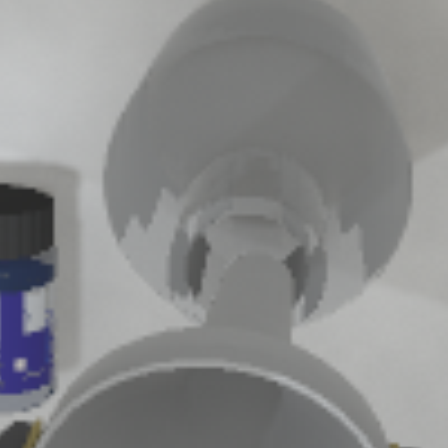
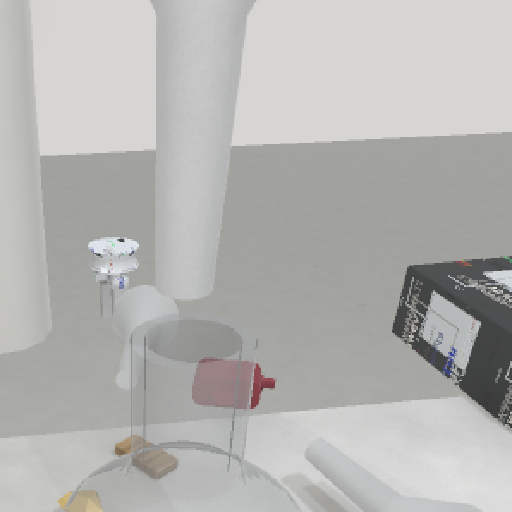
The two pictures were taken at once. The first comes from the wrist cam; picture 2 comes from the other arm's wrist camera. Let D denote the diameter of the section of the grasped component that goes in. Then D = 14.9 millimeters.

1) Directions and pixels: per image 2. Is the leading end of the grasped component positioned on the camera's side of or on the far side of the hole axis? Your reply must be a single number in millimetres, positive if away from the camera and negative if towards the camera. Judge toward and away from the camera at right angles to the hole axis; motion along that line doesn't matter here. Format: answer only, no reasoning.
0.6

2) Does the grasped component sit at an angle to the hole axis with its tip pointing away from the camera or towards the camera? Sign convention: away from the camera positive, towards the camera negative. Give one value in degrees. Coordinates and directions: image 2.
1.5
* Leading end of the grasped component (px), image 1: [257, 285]
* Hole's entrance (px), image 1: [246, 271]
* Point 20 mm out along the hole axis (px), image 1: [241, 311]
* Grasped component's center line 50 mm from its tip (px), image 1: [231, 409]
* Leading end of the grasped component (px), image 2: [183, 287]
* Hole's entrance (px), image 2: [193, 339]
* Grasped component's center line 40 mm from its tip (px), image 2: [198, 66]
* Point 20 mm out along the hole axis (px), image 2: [198, 247]
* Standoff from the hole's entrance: 11.5 mm
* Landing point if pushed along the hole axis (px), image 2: [181, 337]
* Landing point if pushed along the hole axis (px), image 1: [259, 263]
